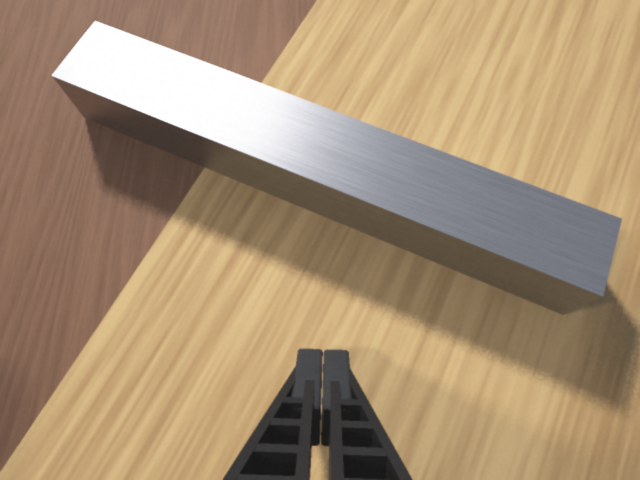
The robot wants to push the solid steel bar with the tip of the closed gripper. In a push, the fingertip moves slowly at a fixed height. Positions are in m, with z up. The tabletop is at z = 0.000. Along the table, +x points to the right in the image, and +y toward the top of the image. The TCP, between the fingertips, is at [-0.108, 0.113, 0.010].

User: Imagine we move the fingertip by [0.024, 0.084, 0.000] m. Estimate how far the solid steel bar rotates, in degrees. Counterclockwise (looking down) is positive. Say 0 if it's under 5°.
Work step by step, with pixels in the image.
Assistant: The push goes from [322, 365] to [393, 105].
In the image, it goes mostly up.
The center of mass is at [319, 161].
The push's line passes right of the center of mass.
Pushing up, right of the center of mass, turns it counterclockwise.
Answer: 31

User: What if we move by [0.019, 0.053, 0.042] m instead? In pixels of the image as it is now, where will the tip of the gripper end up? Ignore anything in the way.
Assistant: [408, 105]

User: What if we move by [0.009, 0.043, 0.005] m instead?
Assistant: [354, 212]

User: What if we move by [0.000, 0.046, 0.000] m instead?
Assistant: [321, 209]

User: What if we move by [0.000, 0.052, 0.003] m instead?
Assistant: [322, 188]

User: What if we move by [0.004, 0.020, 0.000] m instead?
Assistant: [338, 294]
